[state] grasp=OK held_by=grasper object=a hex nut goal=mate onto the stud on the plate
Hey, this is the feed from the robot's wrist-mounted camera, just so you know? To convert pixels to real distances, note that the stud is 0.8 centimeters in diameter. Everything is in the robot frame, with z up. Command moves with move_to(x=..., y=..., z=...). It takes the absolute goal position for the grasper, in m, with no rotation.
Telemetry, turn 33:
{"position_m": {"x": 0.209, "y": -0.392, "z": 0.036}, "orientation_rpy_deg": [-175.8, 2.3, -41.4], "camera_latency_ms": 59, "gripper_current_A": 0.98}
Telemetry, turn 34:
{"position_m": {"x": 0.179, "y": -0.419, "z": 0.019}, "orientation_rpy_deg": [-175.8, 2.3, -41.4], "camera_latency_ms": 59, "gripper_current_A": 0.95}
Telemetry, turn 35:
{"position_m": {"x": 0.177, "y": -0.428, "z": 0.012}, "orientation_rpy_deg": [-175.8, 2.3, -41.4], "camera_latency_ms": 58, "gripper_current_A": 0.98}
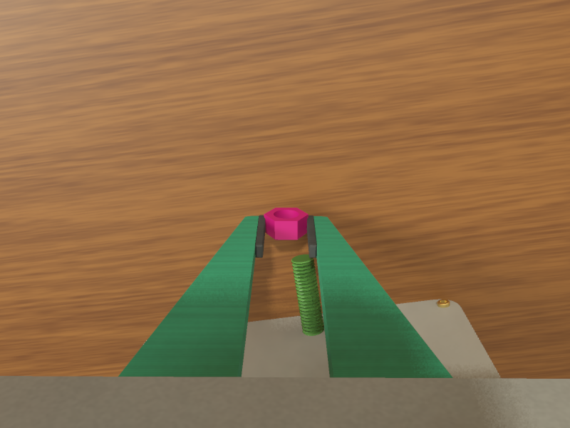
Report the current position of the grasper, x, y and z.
{"x": 0.177, "y": -0.428, "z": 0.012}

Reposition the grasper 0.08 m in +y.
move_to(x=0.177, y=-0.348, z=0.012)
